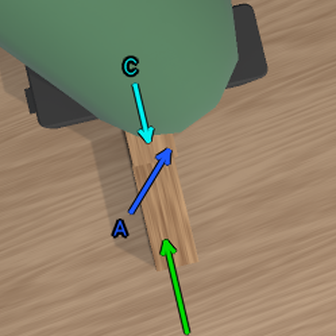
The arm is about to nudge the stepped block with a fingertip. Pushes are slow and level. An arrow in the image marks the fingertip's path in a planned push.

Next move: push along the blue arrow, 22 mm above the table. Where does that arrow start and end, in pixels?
From (131, 212) to (168, 151)

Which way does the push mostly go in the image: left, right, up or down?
up

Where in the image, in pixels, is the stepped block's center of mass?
(155, 171)

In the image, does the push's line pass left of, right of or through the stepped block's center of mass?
Through it

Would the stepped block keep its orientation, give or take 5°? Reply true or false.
true
